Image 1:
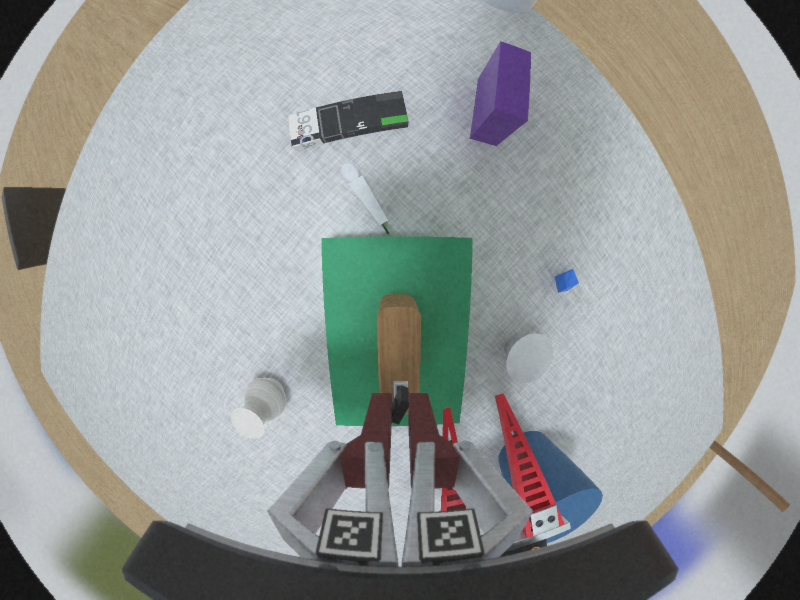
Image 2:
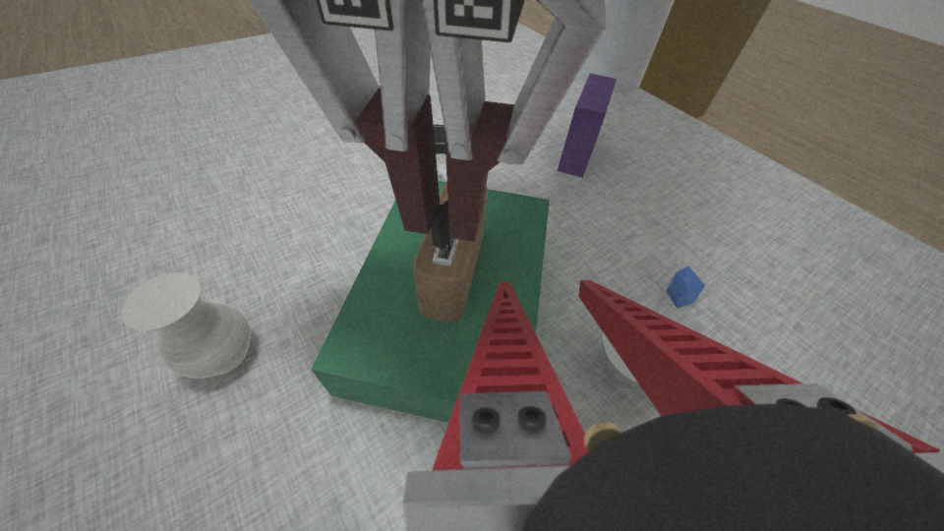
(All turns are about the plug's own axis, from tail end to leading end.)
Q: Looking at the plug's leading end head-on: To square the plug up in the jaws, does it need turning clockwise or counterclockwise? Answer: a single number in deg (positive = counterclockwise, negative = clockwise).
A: -23
